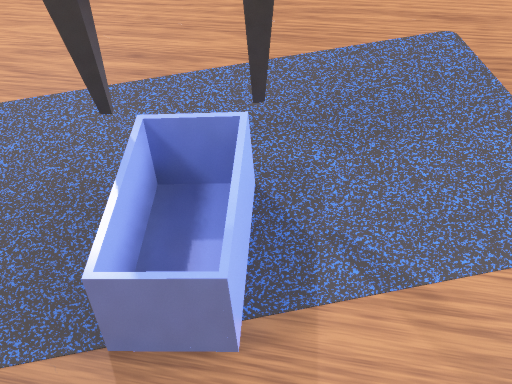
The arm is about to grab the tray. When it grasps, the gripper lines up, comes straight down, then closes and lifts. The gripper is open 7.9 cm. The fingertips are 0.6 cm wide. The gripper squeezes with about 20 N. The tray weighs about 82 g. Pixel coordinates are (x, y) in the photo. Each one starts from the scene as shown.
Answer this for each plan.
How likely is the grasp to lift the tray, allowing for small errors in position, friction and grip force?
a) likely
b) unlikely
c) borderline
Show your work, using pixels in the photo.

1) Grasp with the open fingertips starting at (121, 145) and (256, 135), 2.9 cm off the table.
Way in: clear.
The fingers overlap it by 2.2 cm from their tips.
They meet a corner or a slope.
That's too steep for friction to hold.
Answer: b

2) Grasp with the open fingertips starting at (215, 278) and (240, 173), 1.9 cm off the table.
Way in: a finger hits the tray at (240, 121).
Answer: b

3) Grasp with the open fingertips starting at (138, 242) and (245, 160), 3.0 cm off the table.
Way in: a finger hits the tray at (244, 124).
Answer: b
